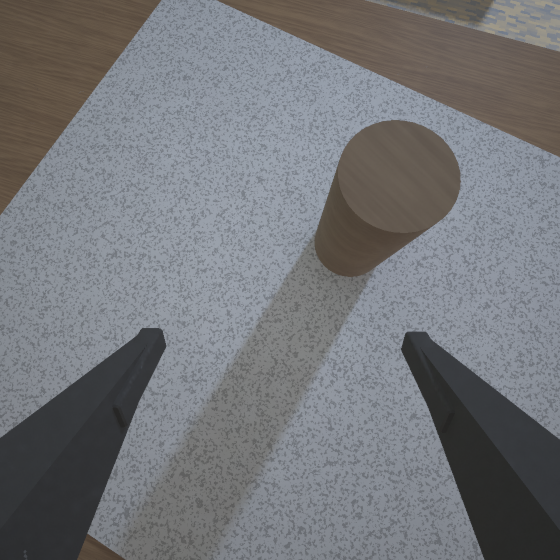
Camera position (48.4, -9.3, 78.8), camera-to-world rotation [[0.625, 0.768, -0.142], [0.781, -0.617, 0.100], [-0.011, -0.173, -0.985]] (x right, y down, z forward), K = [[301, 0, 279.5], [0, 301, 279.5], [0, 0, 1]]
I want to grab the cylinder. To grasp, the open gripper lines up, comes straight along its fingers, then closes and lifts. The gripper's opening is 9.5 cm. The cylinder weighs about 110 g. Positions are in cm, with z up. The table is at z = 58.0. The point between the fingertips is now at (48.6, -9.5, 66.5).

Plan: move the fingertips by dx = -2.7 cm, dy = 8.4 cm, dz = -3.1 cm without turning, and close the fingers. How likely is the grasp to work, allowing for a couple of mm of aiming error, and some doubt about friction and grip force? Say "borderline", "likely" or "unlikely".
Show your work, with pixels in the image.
Open fingertips: (285, 198) and (461, 199)
Their height above the table: 5.5 cm
Way in: clear.
The fingers overlap it by 5.1 cm from their tips.
Width at the pads: 4.9 cm
Once gripped, the pads press on it head-on.
Weight: about 110 g
Center of mass: (367, 218)
The pads can hold that.
Answer: likely

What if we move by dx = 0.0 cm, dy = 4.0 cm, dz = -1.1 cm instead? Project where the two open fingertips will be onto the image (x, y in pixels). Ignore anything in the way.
(247, 280) and (459, 282)

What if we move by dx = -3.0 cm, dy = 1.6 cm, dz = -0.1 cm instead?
(155, 257) and (380, 260)

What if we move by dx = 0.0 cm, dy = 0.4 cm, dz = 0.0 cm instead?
(173, 331) and (409, 334)

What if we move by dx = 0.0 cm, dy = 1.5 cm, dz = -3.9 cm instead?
(215, 319) and (393, 321)

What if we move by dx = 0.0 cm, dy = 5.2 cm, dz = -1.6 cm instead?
(267, 267) and (471, 269)

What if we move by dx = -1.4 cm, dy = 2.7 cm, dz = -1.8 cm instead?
(209, 278) and (410, 280)

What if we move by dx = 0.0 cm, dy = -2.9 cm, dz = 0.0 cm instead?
(103, 385) and (346, 389)
